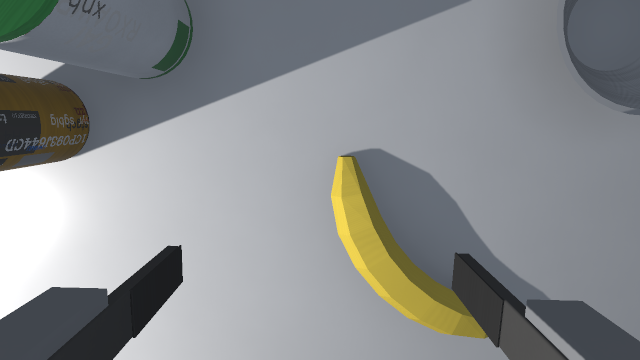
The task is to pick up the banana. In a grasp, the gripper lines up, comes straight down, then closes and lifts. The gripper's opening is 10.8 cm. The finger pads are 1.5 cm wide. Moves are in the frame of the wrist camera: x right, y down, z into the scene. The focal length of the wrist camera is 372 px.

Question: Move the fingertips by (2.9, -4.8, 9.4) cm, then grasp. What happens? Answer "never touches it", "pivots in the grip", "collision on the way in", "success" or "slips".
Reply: slips
